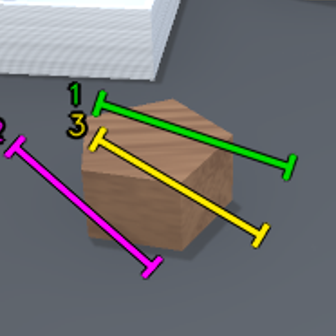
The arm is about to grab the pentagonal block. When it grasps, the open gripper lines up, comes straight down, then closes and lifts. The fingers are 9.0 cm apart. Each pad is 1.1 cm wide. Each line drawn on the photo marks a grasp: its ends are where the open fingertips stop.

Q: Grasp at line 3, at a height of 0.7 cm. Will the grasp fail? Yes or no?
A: No
